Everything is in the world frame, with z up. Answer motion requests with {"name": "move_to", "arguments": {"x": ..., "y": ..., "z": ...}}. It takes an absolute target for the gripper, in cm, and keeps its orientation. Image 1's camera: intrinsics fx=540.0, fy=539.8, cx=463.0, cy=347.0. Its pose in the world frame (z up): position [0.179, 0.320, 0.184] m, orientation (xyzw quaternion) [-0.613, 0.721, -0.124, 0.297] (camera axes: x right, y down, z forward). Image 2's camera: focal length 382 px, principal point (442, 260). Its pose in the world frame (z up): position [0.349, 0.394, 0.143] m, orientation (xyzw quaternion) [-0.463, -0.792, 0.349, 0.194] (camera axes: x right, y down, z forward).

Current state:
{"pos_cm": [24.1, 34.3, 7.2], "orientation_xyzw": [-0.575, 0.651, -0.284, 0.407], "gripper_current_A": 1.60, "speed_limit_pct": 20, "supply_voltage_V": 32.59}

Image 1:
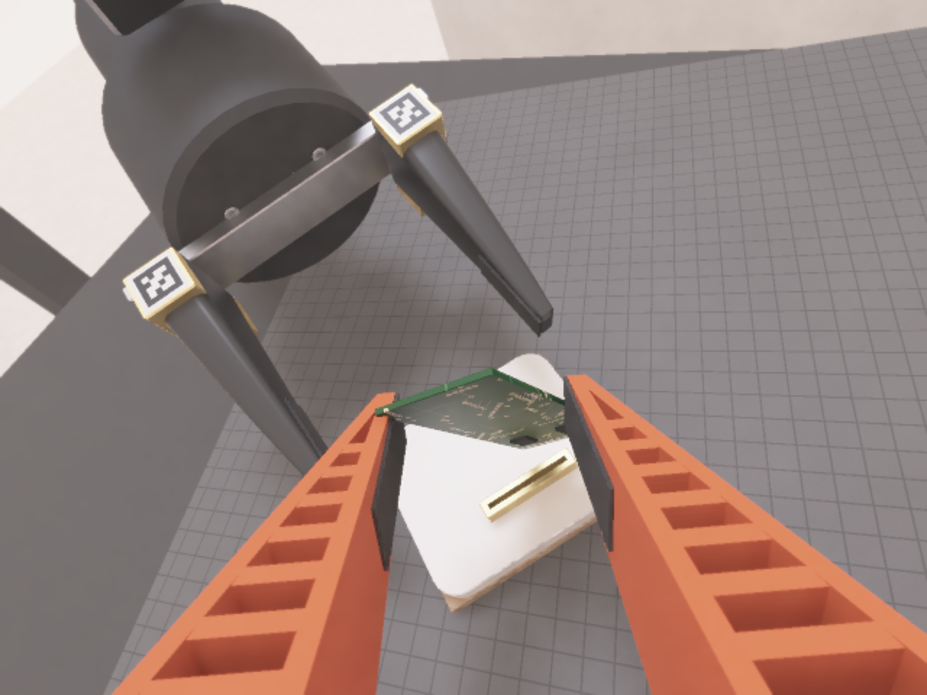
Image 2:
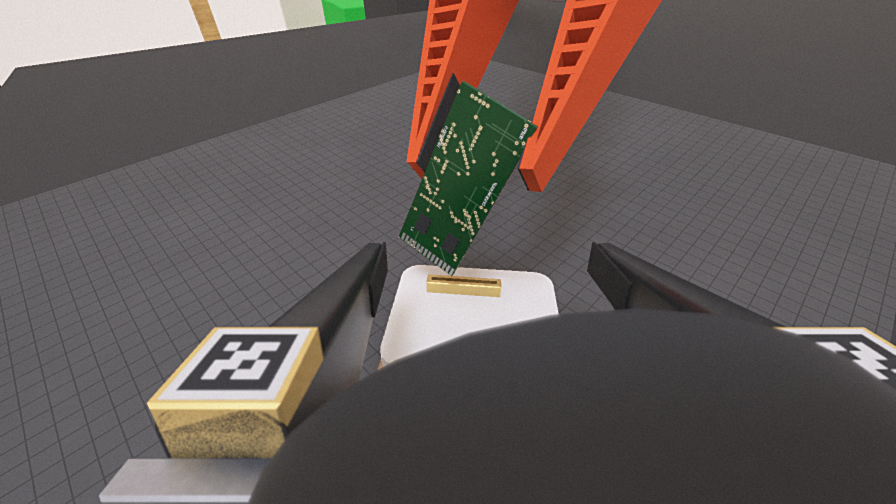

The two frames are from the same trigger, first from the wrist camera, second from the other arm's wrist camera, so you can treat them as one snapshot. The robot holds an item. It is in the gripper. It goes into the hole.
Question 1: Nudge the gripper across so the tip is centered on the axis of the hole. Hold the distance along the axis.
{"name": "move_to", "arguments": {"x": 23.3, "y": 35.8, "z": 7.2}}
